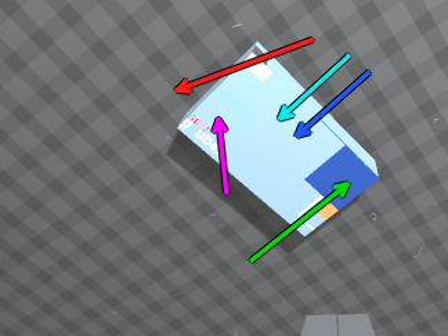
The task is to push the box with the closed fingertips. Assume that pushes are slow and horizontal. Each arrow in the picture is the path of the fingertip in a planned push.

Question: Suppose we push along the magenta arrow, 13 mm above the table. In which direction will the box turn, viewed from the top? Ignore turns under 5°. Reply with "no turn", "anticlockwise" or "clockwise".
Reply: clockwise
